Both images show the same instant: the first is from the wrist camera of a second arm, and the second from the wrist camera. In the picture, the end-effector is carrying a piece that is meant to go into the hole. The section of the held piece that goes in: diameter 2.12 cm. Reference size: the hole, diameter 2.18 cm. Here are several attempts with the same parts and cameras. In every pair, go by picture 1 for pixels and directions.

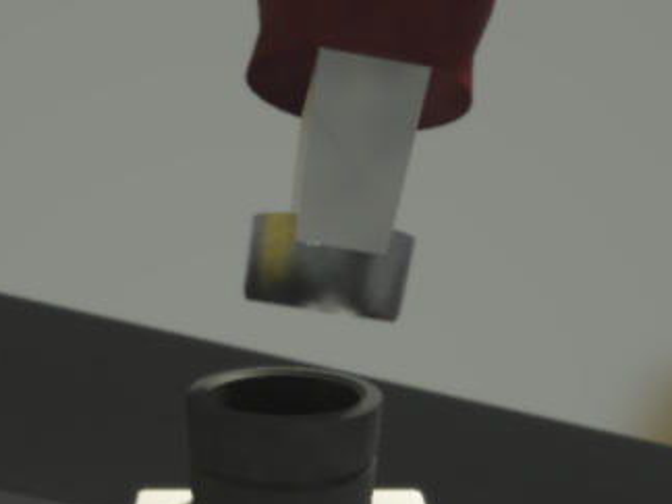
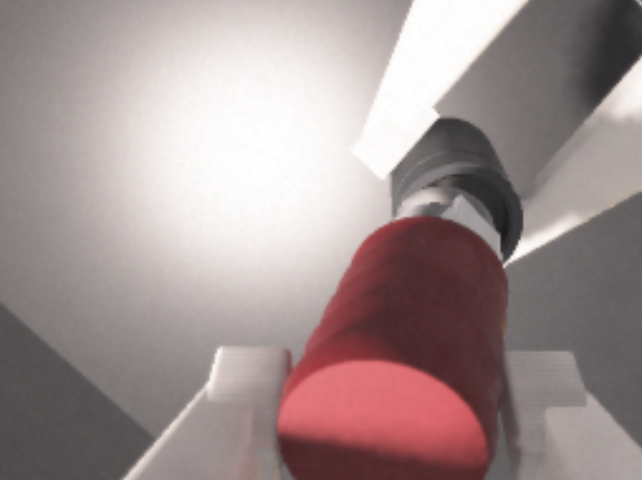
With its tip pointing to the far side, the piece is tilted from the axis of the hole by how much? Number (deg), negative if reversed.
-7.9
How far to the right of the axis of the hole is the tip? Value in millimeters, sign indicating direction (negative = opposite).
4.6
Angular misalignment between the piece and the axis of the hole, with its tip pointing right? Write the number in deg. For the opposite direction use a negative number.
-7.6

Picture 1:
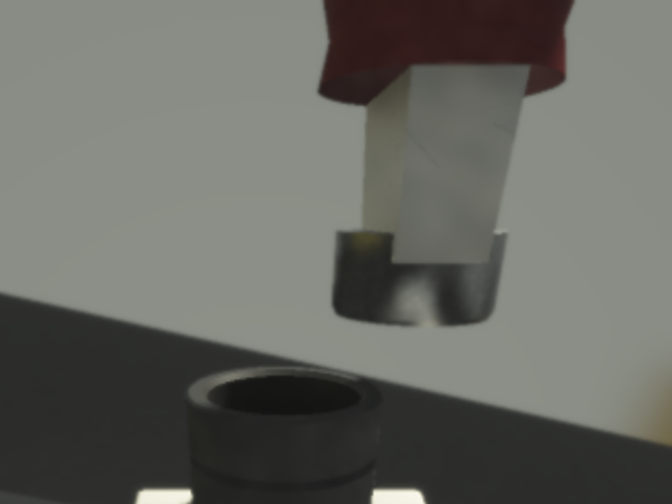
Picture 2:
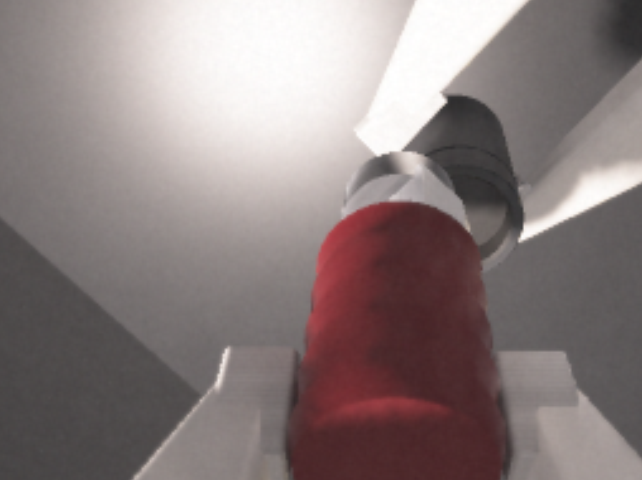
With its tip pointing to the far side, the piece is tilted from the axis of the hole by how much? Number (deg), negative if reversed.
0.0
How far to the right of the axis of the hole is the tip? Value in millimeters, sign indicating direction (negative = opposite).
16.6
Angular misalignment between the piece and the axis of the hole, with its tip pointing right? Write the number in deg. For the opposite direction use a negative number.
0.0

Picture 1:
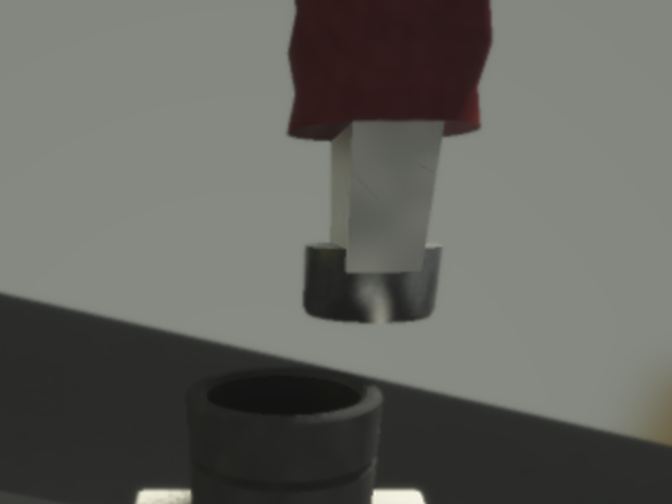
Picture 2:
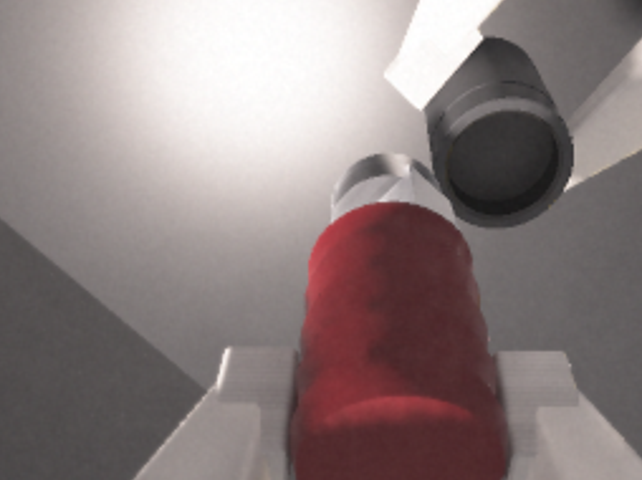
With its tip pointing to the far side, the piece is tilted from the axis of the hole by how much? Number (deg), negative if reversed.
0.5
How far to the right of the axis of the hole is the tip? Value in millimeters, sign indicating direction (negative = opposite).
12.0
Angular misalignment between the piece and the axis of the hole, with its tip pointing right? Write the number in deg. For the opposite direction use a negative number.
0.4

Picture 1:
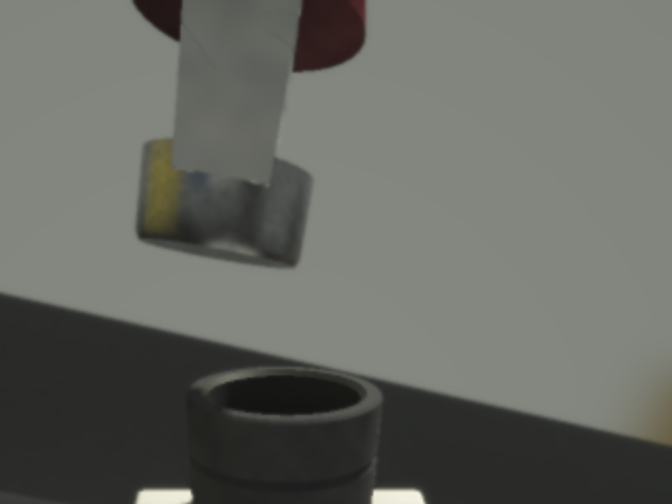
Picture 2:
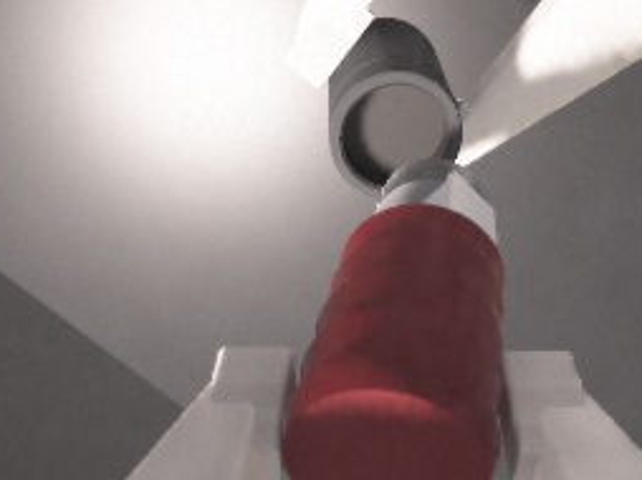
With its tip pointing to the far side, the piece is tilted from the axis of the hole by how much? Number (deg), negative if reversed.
-7.6
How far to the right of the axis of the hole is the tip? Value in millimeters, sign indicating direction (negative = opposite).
-8.8
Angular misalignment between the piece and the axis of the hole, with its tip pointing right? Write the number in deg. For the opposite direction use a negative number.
-9.4

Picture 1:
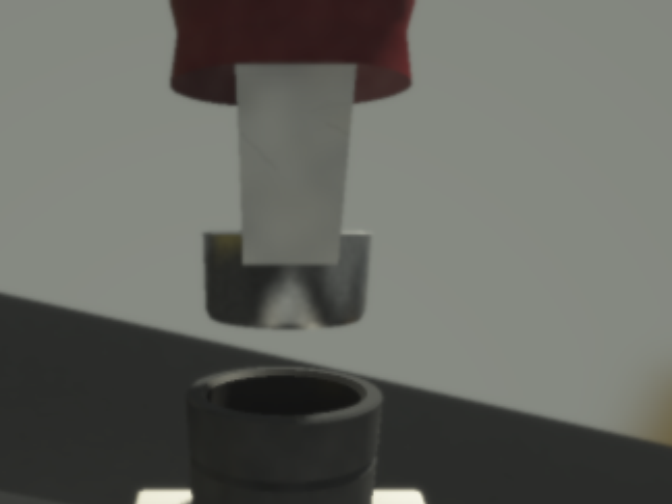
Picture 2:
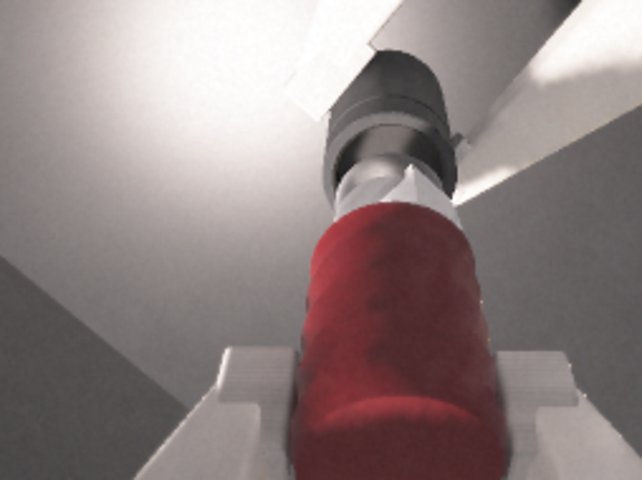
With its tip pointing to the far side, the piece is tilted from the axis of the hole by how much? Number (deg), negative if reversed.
0.0
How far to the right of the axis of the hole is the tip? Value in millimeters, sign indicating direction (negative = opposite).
0.0
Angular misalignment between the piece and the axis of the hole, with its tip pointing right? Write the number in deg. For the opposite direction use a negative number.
0.0
